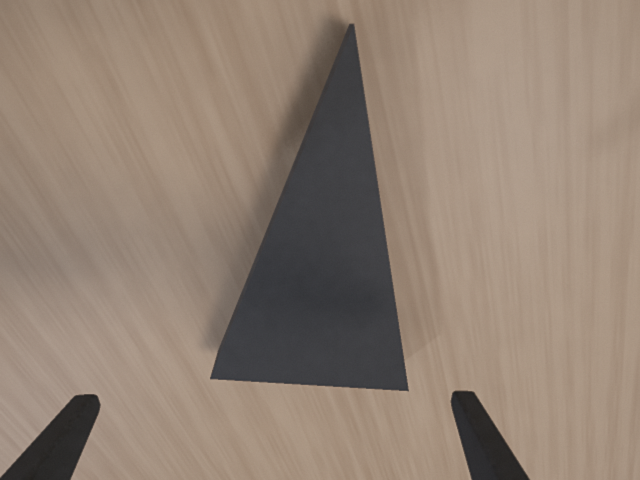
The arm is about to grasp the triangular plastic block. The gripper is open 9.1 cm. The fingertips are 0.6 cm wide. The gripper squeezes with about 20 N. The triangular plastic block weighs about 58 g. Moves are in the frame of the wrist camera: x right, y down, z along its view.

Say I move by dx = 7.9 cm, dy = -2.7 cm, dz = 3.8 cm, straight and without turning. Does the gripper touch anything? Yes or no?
Yes
